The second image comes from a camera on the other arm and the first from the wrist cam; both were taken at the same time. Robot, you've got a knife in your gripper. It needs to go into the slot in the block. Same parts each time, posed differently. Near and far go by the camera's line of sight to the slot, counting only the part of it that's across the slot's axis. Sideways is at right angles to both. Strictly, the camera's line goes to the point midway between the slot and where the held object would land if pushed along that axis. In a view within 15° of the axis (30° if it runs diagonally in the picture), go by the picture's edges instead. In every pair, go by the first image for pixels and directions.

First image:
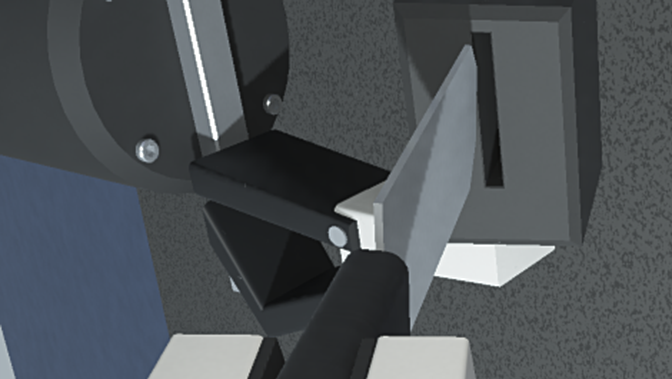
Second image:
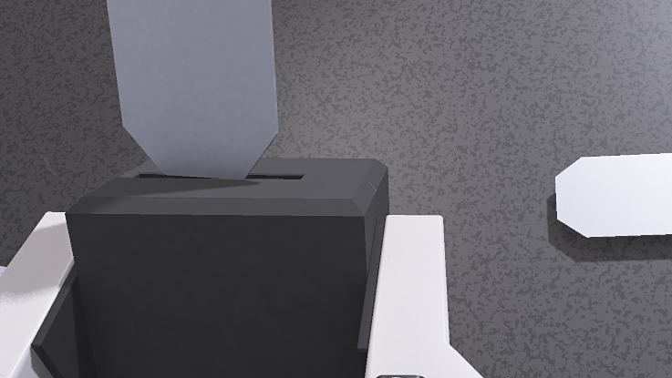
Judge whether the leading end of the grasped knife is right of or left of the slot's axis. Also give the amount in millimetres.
2.6 mm left
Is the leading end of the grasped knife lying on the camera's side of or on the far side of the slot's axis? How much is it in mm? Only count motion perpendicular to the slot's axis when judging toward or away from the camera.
0.1 mm to the camera's side
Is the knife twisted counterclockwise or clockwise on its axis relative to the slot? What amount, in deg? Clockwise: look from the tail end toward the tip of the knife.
6 deg clockwise
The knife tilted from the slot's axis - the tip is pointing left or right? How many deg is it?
2 deg left
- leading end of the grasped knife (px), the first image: [474, 104]

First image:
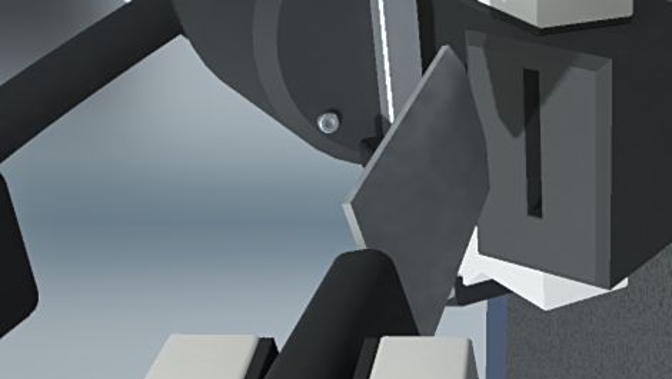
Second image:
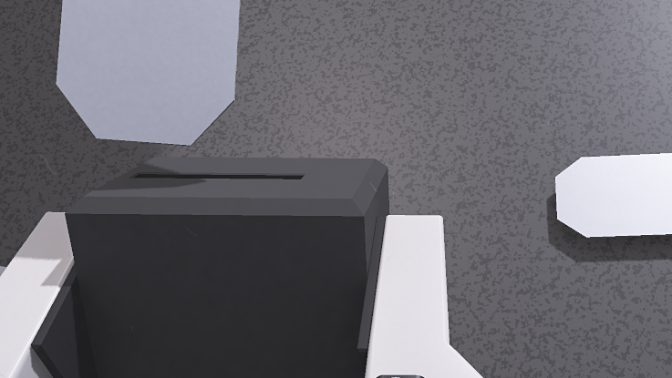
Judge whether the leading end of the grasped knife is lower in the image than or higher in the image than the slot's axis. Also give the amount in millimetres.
11.0 mm higher
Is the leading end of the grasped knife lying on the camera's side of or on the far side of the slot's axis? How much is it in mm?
2.0 mm to the far side
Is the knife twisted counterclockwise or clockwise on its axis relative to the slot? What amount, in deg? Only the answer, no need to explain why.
12 deg counterclockwise
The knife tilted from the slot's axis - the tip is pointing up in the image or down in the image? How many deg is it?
14 deg up
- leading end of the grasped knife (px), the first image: [474, 104]

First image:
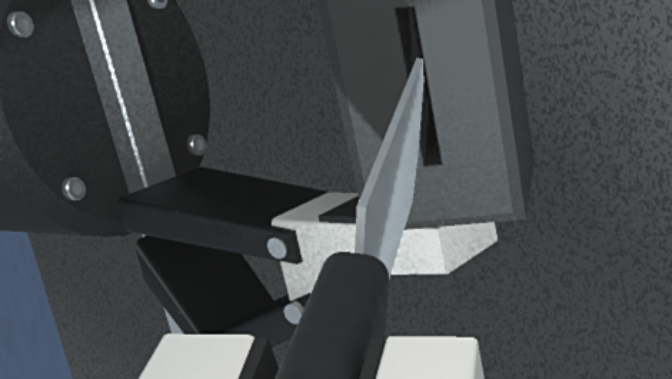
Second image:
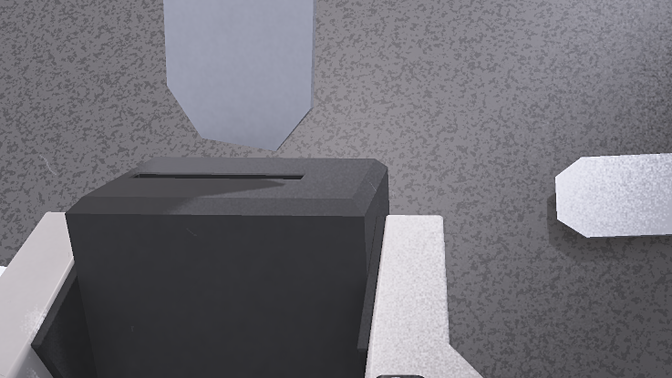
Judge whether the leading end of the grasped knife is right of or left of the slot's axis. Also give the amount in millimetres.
0.2 mm right
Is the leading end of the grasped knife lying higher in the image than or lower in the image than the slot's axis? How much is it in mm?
4.2 mm lower
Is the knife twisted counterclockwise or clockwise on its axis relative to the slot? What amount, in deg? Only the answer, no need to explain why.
15 deg clockwise
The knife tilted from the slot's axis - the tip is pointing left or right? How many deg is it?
0 deg
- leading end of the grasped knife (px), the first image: [419, 118]

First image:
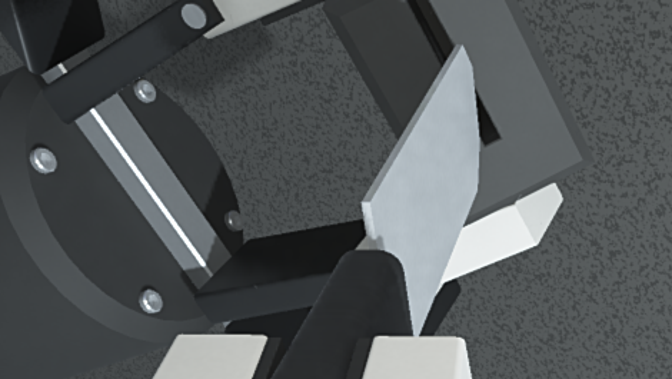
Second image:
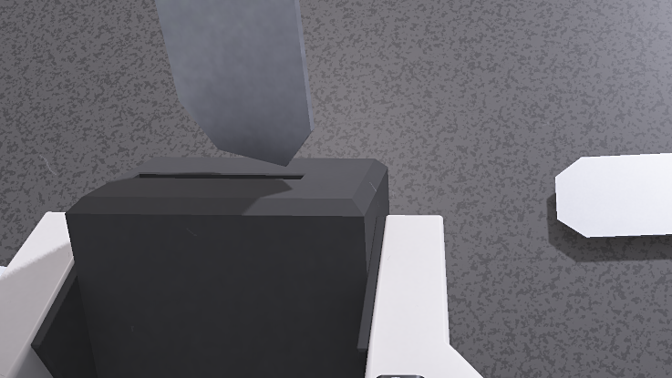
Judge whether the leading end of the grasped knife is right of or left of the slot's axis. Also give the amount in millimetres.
2.7 mm right
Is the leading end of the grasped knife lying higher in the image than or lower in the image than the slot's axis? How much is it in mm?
5.5 mm lower
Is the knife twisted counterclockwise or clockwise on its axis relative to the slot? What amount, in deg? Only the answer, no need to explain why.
23 deg clockwise
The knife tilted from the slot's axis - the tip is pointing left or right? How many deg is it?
14 deg right
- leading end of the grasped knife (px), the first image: [474, 104]

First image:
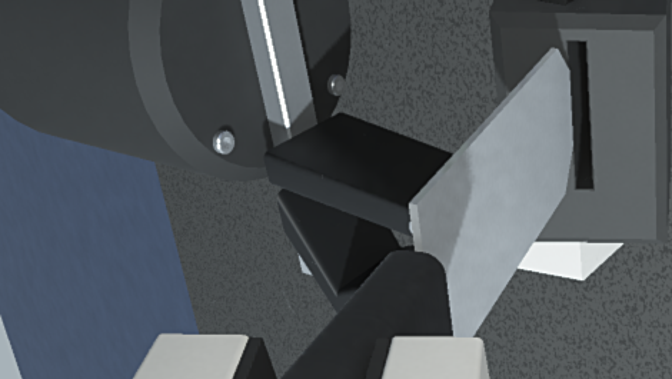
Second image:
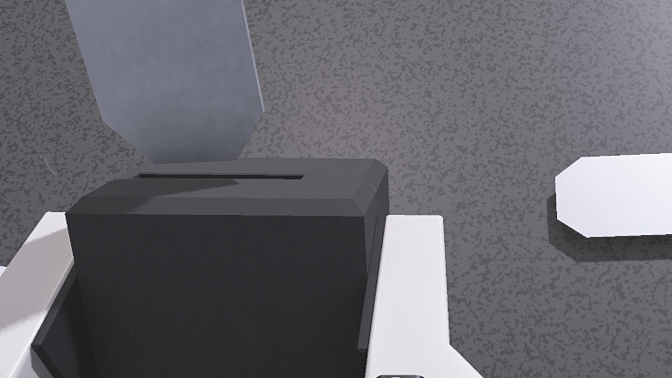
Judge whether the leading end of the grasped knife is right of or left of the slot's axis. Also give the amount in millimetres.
2.3 mm left
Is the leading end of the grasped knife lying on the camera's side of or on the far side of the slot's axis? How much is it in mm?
2.5 mm to the camera's side
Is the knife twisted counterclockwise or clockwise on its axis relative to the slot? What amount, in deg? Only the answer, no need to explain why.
0 deg
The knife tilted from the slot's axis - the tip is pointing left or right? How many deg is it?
10 deg right
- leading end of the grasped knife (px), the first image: [570, 108]

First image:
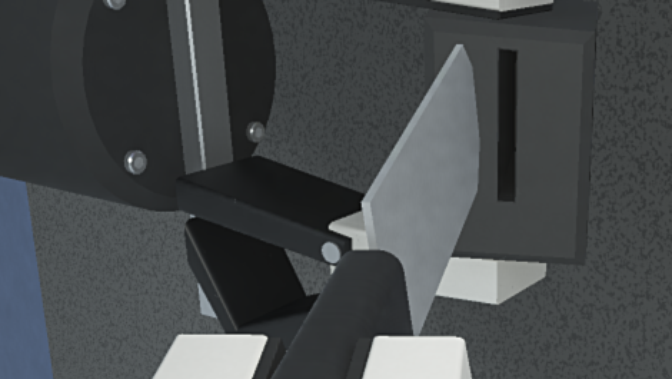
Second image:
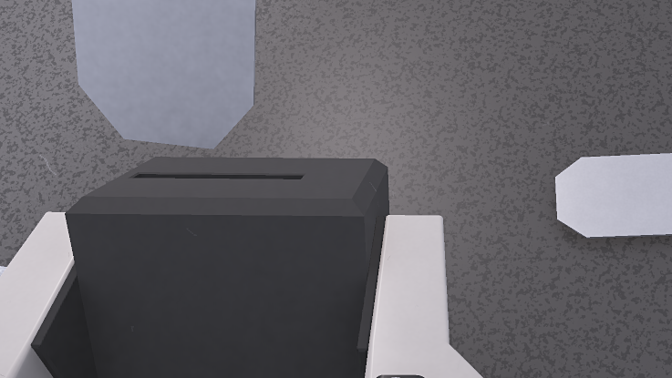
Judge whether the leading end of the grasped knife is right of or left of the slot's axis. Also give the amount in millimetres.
4.8 mm left
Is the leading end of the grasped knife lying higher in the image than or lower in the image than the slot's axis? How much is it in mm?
5.8 mm higher
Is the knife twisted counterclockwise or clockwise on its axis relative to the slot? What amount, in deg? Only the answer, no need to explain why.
5 deg counterclockwise
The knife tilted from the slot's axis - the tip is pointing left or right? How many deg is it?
4 deg right
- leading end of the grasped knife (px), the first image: [474, 104]
